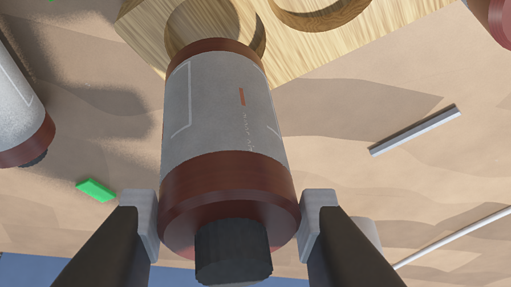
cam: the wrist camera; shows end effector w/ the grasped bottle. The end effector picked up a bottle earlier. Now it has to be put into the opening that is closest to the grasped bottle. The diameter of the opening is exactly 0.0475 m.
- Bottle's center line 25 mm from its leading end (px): (219, 118)
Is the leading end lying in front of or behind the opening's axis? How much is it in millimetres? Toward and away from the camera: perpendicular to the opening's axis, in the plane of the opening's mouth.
6.1 mm behind
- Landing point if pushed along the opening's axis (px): (216, 55)
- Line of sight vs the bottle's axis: 37.1 deg
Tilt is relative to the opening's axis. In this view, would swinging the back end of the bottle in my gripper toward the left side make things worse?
No
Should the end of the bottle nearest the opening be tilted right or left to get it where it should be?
right
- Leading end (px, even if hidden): (215, 80)
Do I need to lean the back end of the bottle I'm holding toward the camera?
No.
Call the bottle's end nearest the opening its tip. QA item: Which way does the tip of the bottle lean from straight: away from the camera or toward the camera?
The tip leans 1.8° away from the camera.
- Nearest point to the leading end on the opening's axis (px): (214, 68)
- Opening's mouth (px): (215, 43)
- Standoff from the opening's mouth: 18.9 mm
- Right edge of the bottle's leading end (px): (259, 80)
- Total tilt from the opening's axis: 5.1 deg
